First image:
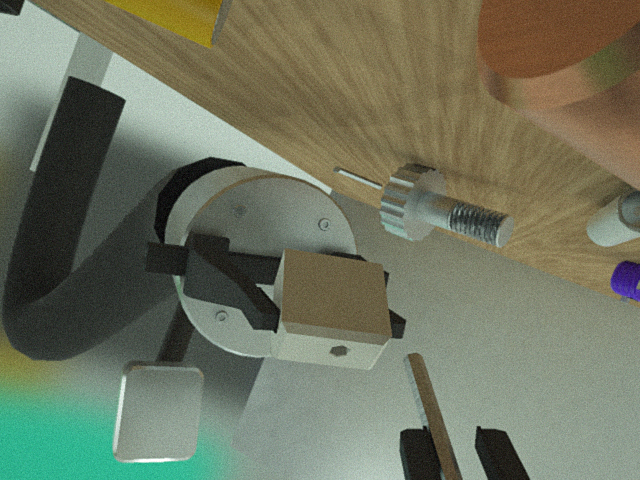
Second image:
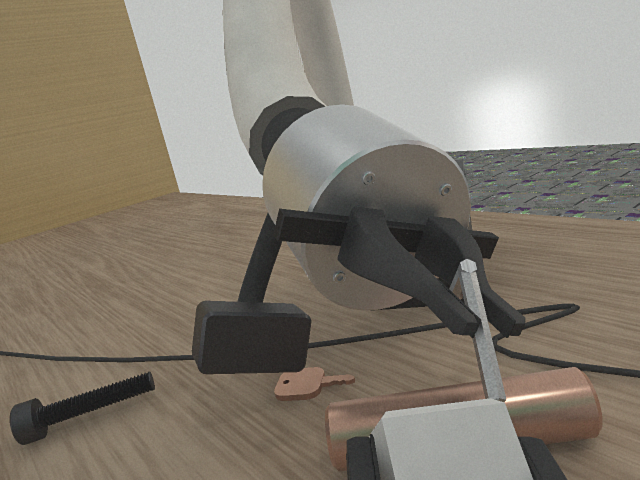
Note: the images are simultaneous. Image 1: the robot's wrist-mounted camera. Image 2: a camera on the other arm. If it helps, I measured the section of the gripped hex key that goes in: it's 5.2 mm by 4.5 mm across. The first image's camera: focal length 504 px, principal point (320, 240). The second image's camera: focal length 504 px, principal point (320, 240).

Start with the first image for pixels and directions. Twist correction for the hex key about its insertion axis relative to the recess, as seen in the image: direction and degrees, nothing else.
counterclockwise 6°

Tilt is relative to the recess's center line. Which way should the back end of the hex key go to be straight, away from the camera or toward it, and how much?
Toward the camera, 3 degrees.

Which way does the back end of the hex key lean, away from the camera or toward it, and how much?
Away from the camera, 3 degrees.

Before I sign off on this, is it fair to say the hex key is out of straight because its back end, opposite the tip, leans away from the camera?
Yes

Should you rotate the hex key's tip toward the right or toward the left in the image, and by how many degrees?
Toward the right, 8°

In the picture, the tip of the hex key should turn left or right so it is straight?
right

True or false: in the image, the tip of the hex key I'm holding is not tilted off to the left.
False

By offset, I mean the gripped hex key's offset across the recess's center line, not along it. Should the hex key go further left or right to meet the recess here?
left

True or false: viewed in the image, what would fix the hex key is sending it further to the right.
False

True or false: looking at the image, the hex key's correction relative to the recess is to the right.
False
